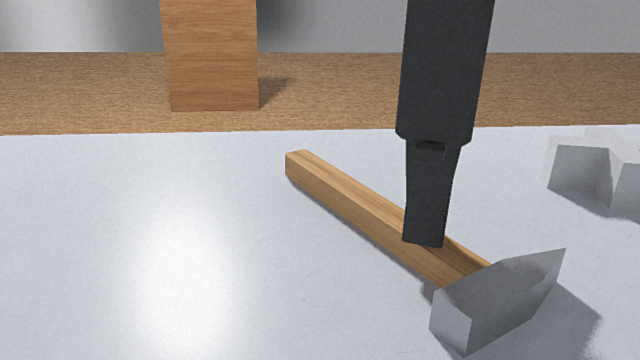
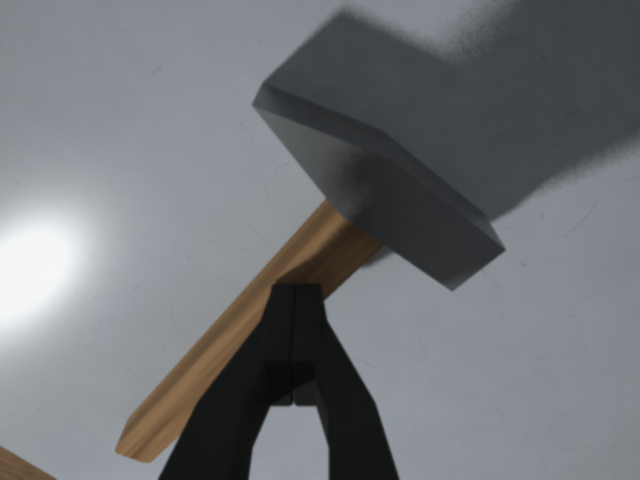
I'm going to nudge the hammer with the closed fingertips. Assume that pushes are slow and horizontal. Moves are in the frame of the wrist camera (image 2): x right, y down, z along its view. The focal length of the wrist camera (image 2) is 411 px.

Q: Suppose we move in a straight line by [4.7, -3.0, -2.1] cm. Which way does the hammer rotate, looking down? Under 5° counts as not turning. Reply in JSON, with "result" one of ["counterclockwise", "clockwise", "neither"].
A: {"result": "counterclockwise"}

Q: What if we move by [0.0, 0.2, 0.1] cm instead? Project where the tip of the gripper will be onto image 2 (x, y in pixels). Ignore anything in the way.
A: [297, 312]
